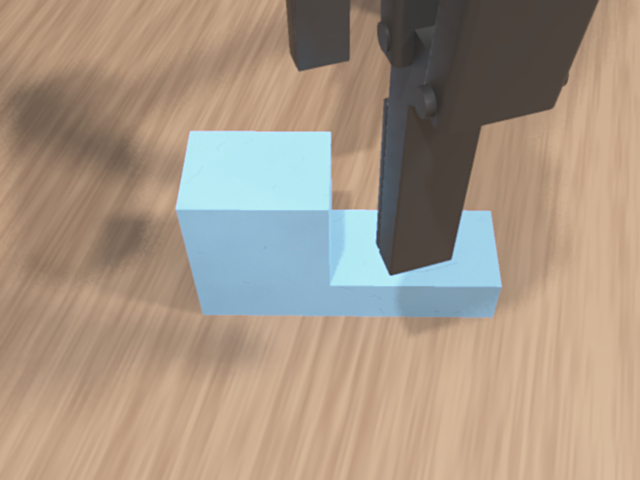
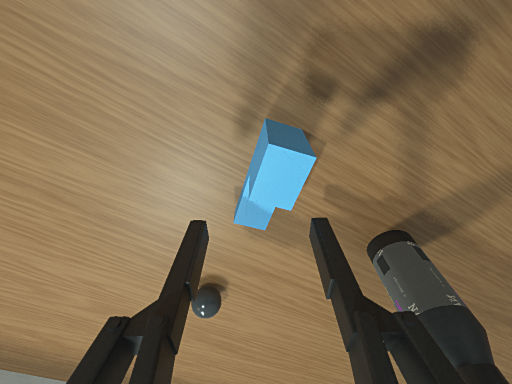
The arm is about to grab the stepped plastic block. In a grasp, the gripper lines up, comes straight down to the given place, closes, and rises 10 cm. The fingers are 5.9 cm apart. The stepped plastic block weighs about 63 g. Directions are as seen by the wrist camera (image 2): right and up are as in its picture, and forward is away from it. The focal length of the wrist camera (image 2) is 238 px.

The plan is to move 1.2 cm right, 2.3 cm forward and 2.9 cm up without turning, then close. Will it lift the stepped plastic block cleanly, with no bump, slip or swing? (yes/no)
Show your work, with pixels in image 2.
Open fingertips: [232, 181] and [319, 179]
Their height above the table: 2.7 cm
Way in: clear.
The fingers overlap it by 2.1 cm from their tips.
Width at the pads: 3.1 cm
Once gripped, the pads press on it about 10° from head-on.
Weight: about 63 g
Center of mass: [270, 174], 0.1 cm horizontally from the middle of where it's gripped
The pads can hold that.
Answer: yes
